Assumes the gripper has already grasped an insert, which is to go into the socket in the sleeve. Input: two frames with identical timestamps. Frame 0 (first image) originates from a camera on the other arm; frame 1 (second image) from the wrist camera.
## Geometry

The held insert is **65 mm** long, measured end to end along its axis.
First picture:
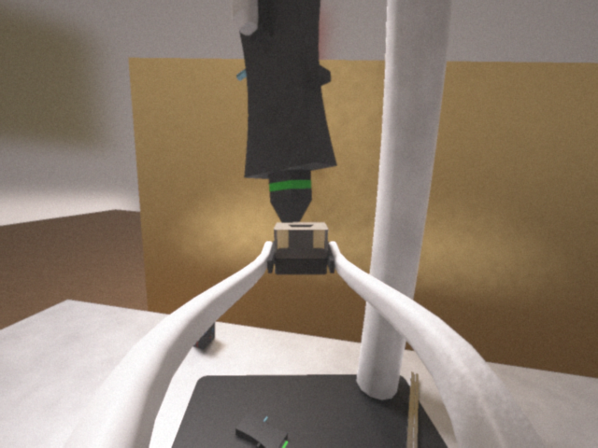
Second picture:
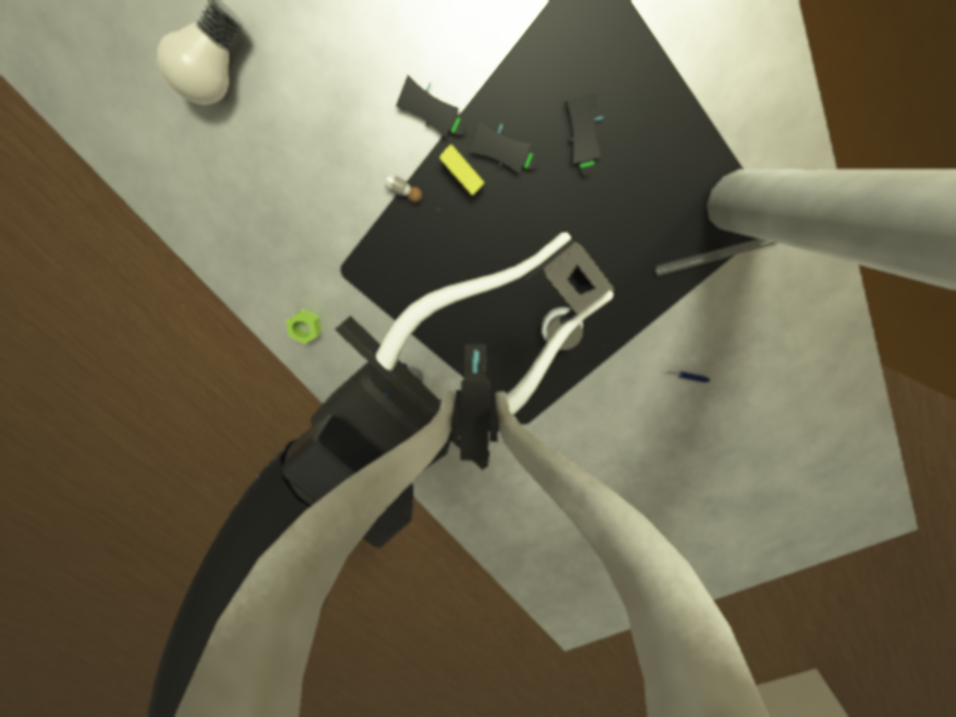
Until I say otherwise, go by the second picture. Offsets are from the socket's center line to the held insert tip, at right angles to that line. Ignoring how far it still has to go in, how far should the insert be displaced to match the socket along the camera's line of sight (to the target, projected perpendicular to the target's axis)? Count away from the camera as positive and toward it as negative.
-24.5 mm
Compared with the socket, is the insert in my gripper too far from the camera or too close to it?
It's too far from the camera.
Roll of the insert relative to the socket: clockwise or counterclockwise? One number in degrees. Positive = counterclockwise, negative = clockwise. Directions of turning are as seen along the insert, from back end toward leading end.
-43
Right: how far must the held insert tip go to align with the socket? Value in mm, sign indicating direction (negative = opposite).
+55.9
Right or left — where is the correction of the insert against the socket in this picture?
Right
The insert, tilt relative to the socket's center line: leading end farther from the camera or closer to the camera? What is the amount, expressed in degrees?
6° farther
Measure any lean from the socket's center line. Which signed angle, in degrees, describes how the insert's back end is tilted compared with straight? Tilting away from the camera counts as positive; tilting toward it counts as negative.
-6°
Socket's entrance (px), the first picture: (300, 225)
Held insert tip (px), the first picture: (289, 222)
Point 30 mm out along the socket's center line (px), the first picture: (301, 167)
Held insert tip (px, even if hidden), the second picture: (475, 366)
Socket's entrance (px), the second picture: (579, 282)
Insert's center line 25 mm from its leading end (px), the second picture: (474, 382)
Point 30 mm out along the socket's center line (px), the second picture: (594, 297)
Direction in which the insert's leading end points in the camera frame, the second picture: [-0.01, -0.29, 0.96]
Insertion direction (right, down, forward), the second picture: [0.05, -0.41, 0.91]
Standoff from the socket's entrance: 12.6 mm
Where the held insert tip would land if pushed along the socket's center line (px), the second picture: (476, 356)
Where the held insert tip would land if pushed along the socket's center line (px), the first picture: (289, 265)
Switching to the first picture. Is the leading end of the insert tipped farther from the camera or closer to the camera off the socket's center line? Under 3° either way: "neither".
Closer
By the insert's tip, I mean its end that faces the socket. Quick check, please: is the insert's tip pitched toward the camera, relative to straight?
Yes
